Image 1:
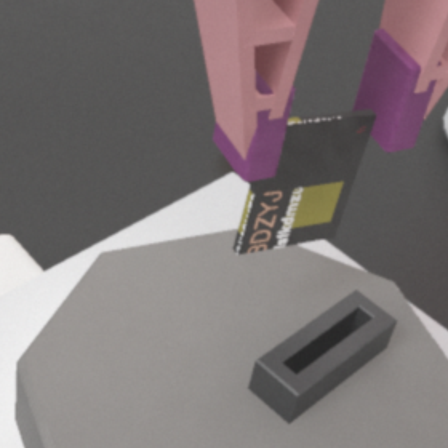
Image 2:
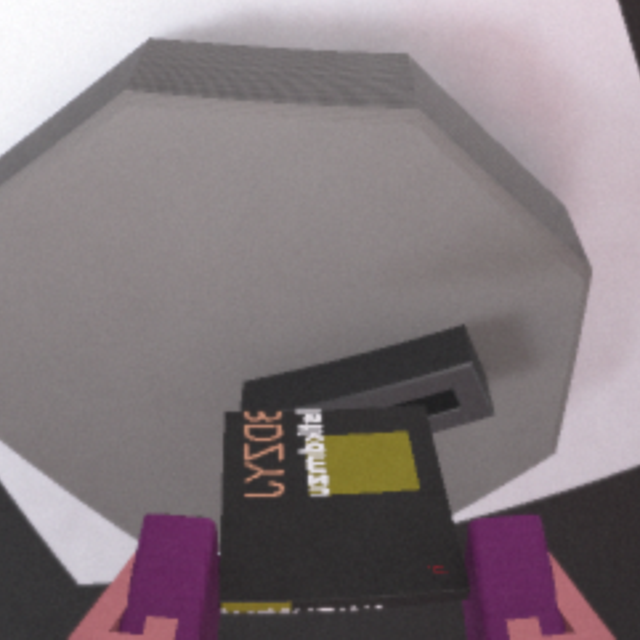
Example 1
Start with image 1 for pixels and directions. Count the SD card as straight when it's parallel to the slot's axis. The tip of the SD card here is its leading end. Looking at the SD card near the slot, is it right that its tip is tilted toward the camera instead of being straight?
Yes

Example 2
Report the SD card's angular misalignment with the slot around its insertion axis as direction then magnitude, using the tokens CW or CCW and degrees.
CW 19

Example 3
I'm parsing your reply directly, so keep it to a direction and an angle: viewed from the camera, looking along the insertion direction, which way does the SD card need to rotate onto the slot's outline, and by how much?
counterclockwise 19°

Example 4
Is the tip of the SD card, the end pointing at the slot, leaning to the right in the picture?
No

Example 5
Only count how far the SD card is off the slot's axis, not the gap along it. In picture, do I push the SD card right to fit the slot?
Yes

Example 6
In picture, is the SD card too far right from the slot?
No

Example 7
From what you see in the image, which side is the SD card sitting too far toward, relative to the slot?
The left

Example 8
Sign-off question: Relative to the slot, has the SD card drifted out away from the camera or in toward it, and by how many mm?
Out away from the camera, 8.0 mm

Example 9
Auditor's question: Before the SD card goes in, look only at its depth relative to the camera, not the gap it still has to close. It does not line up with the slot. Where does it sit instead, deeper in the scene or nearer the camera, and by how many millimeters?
Deeper in the scene, 8.0 mm
